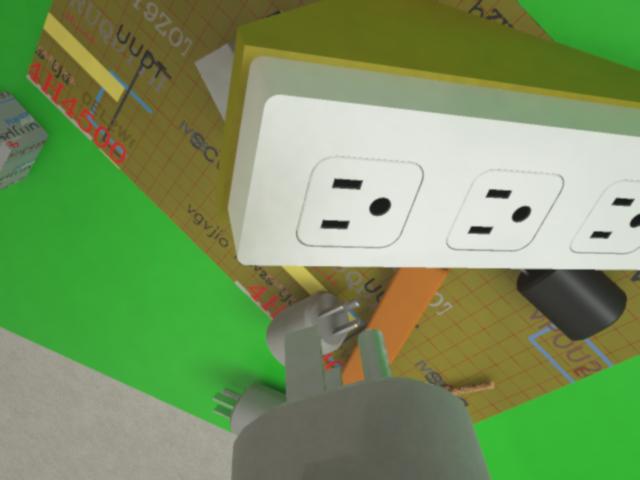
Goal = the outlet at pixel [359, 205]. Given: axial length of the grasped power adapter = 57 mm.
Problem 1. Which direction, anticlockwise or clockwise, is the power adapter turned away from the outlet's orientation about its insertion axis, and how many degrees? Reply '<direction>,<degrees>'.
anticlockwise,32

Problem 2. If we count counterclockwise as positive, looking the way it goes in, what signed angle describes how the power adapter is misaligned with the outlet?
32°

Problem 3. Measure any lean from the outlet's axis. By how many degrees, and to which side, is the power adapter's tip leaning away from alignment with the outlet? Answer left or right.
8 degrees, right

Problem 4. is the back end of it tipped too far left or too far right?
left

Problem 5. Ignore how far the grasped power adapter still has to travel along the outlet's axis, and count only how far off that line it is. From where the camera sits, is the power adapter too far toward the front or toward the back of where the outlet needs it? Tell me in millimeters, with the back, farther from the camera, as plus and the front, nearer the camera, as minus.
-10 mm

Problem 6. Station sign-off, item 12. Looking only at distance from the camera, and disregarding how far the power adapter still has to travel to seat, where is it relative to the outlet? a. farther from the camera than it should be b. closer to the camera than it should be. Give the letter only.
b

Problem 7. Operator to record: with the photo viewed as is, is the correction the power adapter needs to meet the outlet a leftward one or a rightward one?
Rightward

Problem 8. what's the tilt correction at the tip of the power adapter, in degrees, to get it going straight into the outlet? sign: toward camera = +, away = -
+5°

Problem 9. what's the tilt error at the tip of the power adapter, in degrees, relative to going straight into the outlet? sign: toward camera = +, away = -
-5°

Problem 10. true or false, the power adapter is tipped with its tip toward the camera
false
